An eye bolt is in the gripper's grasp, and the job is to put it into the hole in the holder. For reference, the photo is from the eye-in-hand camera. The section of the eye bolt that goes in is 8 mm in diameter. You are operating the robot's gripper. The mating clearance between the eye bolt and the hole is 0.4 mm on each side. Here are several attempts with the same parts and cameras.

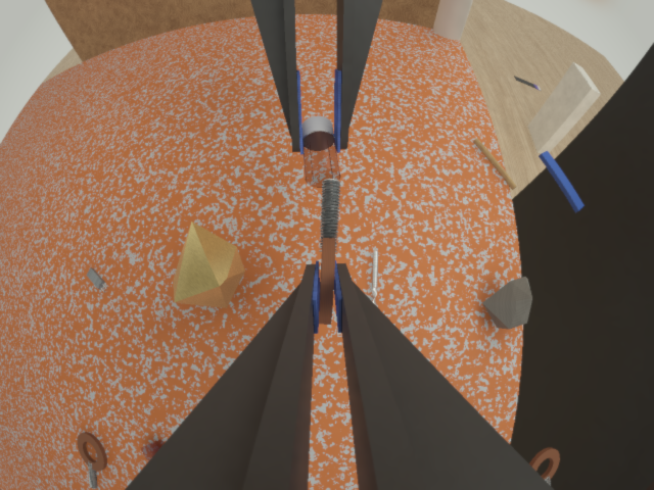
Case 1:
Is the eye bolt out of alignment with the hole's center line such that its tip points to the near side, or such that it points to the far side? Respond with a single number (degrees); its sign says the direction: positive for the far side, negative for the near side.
-15
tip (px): [331, 181]
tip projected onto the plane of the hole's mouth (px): [330, 173]

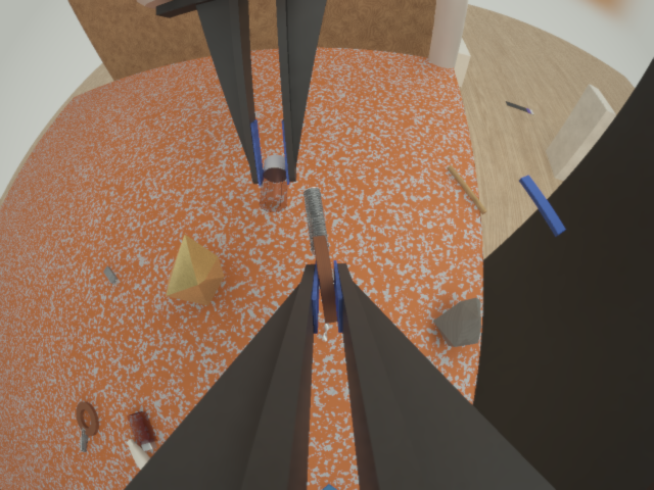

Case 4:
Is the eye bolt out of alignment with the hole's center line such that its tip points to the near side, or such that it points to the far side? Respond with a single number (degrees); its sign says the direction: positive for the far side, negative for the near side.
-3
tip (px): [311, 191]
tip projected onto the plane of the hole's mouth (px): [311, 176]

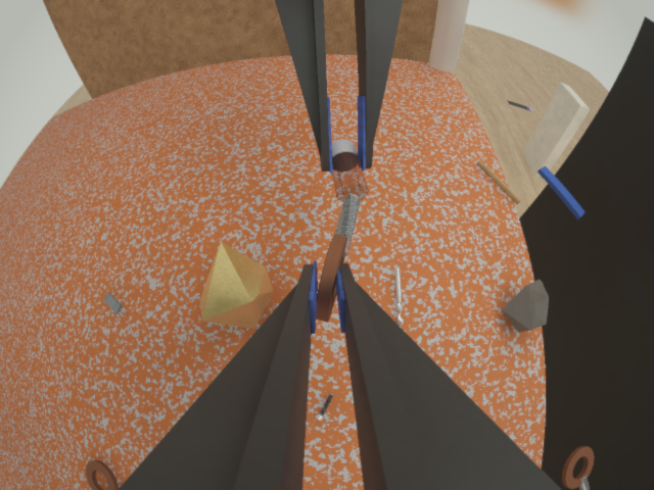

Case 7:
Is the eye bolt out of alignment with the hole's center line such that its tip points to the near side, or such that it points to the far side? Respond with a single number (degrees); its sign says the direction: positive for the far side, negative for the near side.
6
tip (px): [352, 199]
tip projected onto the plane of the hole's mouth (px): [351, 195]

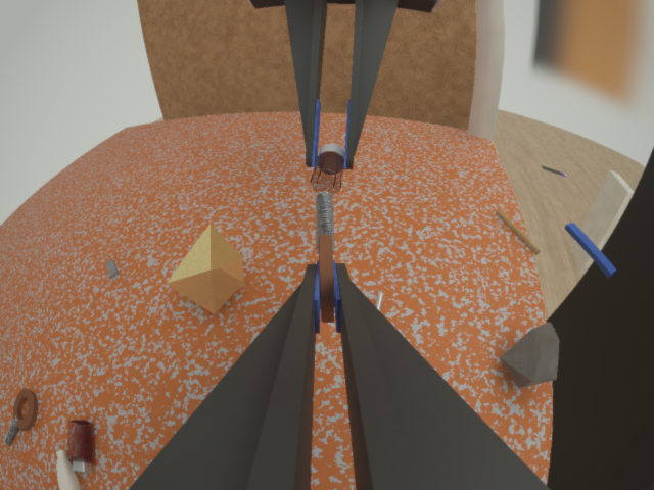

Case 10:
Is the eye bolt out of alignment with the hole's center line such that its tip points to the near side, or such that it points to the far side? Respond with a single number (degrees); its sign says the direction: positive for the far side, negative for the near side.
-16
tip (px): [324, 196]
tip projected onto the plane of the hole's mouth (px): [325, 188]

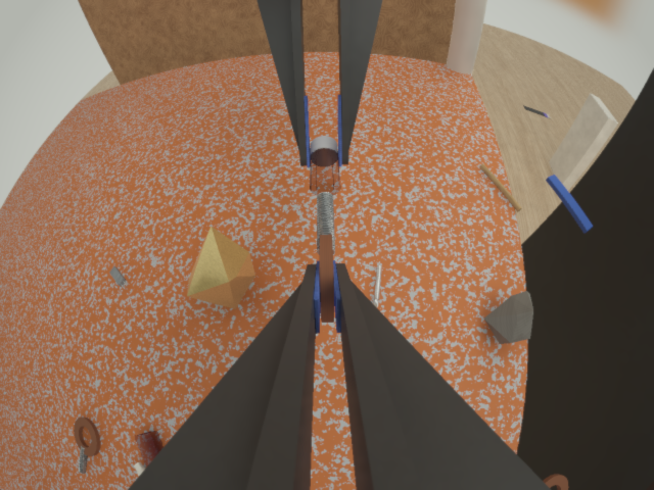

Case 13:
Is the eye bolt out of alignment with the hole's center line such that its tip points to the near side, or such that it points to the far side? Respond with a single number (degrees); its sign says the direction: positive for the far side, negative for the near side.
1
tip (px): [325, 196]
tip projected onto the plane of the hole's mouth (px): [324, 185]

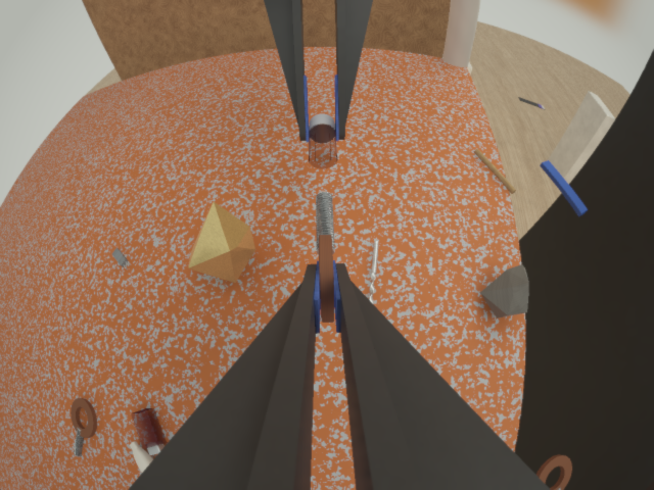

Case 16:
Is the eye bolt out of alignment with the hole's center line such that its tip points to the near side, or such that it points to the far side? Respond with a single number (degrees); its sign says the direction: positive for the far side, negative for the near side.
0
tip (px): [324, 196]
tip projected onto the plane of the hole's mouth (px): [323, 159]

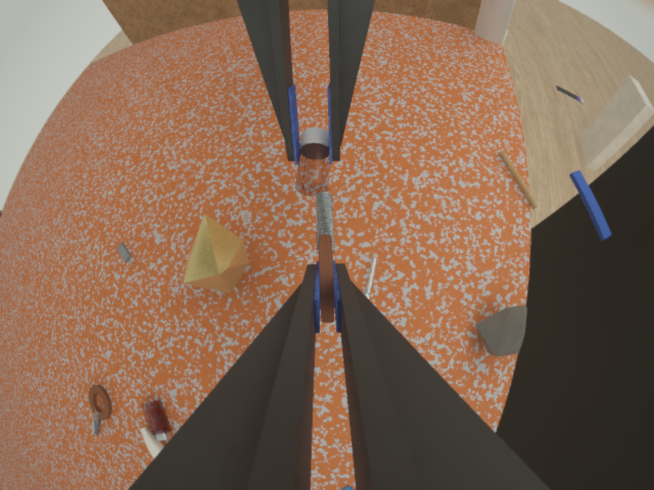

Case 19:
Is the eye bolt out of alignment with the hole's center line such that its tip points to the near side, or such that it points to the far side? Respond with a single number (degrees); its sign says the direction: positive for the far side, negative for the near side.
11
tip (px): [324, 196]
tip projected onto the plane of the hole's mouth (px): [324, 193]

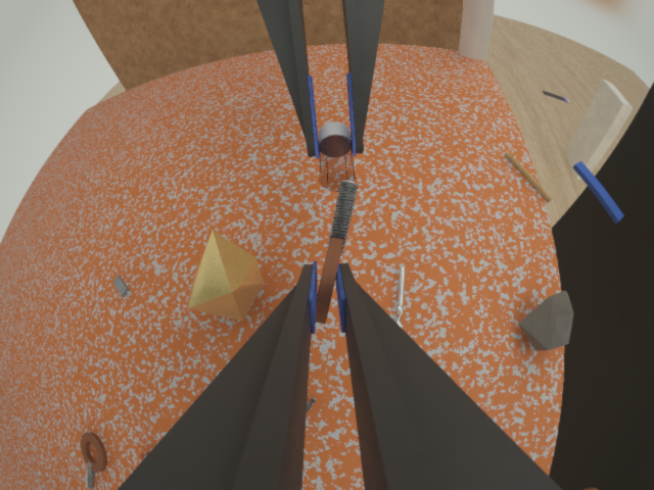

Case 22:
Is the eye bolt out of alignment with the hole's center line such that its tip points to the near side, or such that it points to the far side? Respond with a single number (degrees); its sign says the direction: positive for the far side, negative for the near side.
-23
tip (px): [349, 183]
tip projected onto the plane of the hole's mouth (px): [349, 180]
